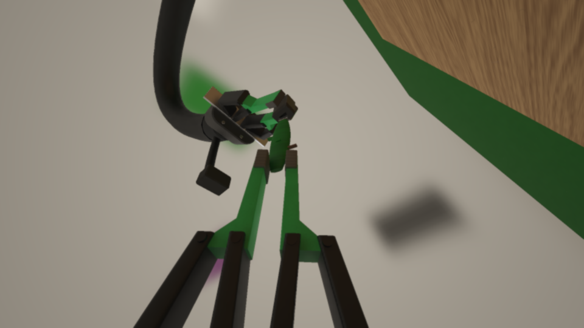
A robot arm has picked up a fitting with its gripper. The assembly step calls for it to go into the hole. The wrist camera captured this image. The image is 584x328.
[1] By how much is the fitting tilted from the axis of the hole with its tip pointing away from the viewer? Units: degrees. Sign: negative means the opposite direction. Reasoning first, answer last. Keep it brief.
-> Tip at (283, 117)
50 mm back along its center line: (278, 156)
If it were straight, that would be at (278, 156)
The difference has a component of 0.0 px toward the viewer
At about 1.05 px/mm, that's 0.0 / 1.05 = 0.0 mm
Its back end leans asin(0.0 / 50) = 0° that way
Final answer: 0
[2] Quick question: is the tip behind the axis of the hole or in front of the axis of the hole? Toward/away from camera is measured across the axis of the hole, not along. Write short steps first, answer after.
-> Tip at (283, 117), hole at (283, 115)
Gap along the axis ≈ 15.9 mm
Pushed straight in, it lands at (284, 108)
Its miss has a component of 7.0 px toward the viewer
Scale that way ≈ 0.94 px/mm
Offset = 7.0 / 0.94 = 7.4 mm
Final answer: in front
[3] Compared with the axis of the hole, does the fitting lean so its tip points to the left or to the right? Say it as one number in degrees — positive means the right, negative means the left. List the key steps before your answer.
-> Tip at (283, 117)
50 mm back along its center line: (278, 156)
If it were straight, that would be at (278, 156)
The difference has a component of 0.0 px to the right
At about 1.45 px/mm, that's 0.0 / 1.45 = 0.0 mm
Its back end leans asin(0.0 / 50) = 0° that way
Final answer: 0
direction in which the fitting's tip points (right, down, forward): [0.04, -0.71, 0.71]
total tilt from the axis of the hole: 0°
